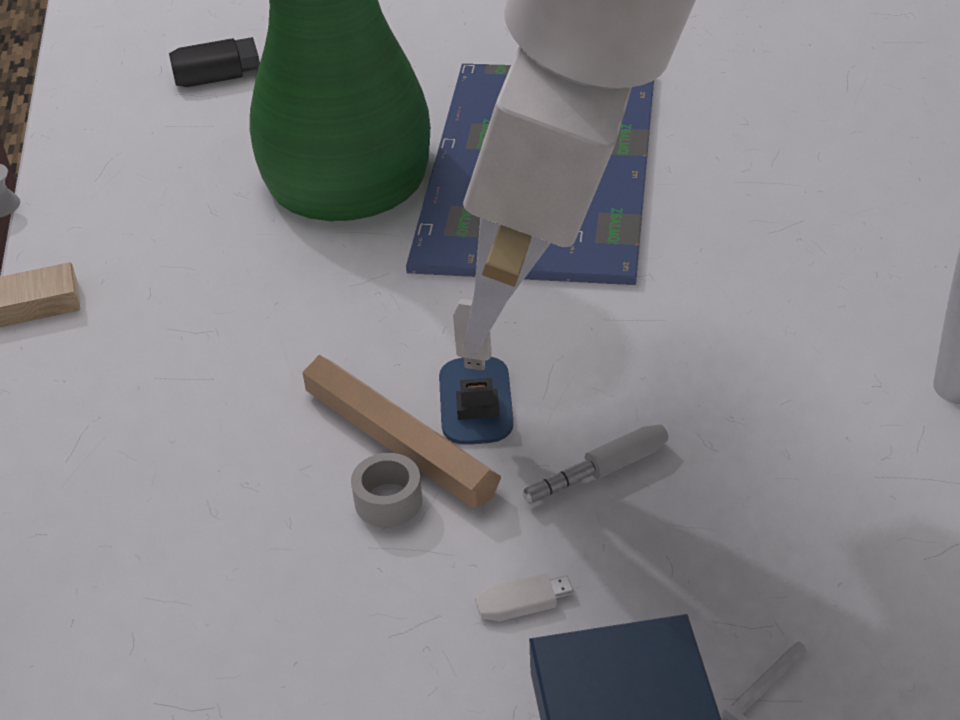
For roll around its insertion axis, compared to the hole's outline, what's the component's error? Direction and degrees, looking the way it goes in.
Clockwise 17°
